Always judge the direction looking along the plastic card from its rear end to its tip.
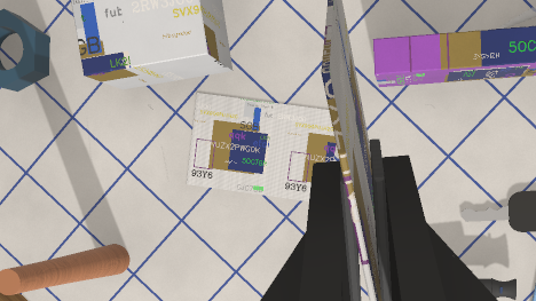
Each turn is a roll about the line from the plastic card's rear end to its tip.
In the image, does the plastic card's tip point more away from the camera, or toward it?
away
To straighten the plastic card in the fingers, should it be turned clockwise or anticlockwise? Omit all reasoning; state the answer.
clockwise
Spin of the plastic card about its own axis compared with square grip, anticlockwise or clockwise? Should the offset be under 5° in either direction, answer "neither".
anticlockwise
